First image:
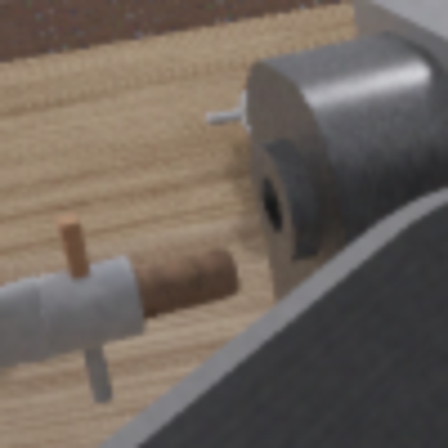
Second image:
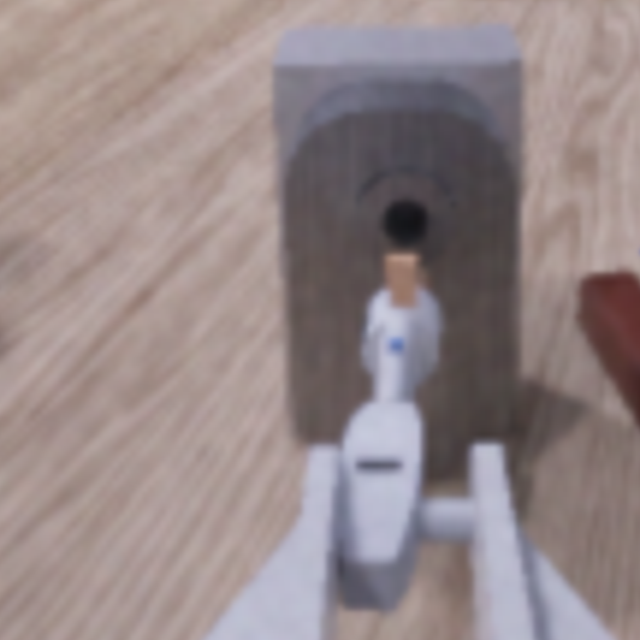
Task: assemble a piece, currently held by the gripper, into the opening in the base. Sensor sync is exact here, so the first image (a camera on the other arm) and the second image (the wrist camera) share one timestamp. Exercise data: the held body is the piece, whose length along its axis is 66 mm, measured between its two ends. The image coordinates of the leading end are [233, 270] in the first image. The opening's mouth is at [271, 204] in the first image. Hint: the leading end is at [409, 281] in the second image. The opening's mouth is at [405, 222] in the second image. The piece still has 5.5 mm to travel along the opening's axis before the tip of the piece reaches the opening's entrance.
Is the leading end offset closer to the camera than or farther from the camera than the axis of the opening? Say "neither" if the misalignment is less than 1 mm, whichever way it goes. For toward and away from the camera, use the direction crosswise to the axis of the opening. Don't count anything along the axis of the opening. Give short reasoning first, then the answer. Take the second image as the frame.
The second image: leading end at [409, 281], opening at [405, 222]
The first image: leading end at [233, 270], opening at [271, 204]
Let g be the gap along the axis, d the offset away from the second image's camera, and s the offset to the right in the second image
s ≈ 0.4 mm
In the second image it looks 7.7 mm out along the axis: 0.35 g + 0.94 d = 7.7
In the first image it looks 5.8 mm out along the axis: 0.97 g + 0.08 d - 0.24 s = 5.8
Solving: g = 5.6 mm, d = 6.1 mm
Answer: Farther
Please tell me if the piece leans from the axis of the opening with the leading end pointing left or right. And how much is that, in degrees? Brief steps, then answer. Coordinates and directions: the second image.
Leading end at [409, 281]
50 mm back along its center line: [382, 488]
If it were straight, that would be at [413, 482]
The difference has a component of 31.5 px left
At about 10.53 px/mm, that's 31.5 / 10.53 = 3.0 mm
Its tail end leans asin(3.0 / 50) = 3° that way, so its leading end points right
Answer: 3° right
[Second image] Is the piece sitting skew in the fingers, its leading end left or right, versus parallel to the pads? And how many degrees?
3° right
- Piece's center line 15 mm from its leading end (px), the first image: [96, 304]
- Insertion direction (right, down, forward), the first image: [0.89, -0.23, 0.38]
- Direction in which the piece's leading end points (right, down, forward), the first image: [0.92, -0.23, 0.33]
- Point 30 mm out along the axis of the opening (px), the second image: [407, 316]
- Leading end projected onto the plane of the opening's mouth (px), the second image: [409, 265]
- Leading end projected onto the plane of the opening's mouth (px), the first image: [281, 258]
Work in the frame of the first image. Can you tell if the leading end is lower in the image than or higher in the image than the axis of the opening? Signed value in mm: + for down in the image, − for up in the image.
6.0
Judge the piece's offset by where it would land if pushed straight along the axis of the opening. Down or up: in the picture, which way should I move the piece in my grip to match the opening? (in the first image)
up
